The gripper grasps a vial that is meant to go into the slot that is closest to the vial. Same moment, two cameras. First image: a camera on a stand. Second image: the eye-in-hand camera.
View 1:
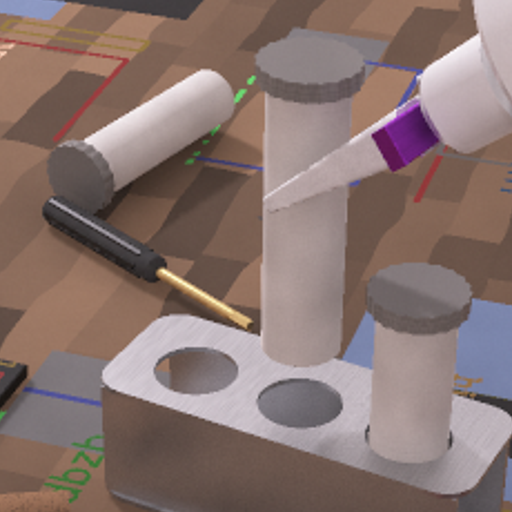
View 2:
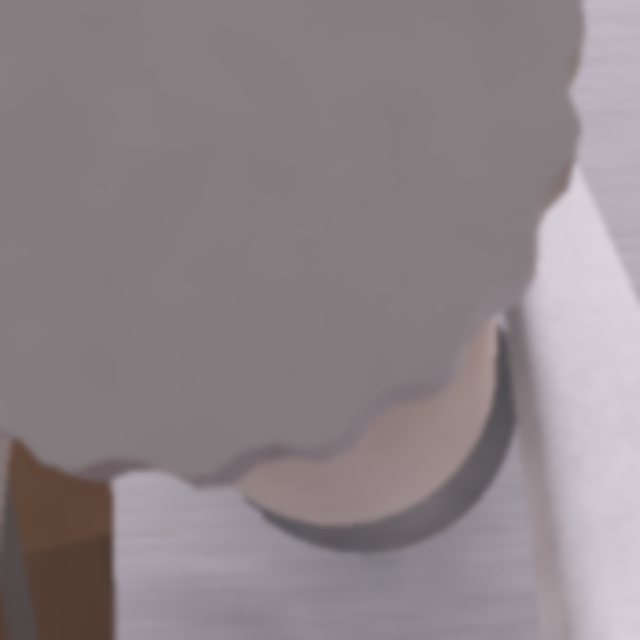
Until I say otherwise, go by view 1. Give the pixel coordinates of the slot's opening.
[300, 402]
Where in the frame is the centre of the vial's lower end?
[300, 346]
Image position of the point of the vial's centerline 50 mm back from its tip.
[304, 217]
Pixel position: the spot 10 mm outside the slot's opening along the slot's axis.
[300, 378]
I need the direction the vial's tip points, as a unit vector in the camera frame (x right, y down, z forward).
[-0.03, 0.82, 0.58]
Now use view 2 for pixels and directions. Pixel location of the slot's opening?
[361, 394]
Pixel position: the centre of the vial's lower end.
[336, 364]
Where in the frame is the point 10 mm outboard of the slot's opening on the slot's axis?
[355, 382]
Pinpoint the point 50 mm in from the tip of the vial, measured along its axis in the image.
[285, 271]
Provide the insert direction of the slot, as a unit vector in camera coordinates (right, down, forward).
[0.10, 0.26, 0.96]
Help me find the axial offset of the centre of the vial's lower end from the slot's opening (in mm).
24 mm
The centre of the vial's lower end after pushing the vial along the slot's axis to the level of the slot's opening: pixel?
[352, 394]
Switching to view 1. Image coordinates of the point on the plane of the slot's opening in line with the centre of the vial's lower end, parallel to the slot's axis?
[299, 403]
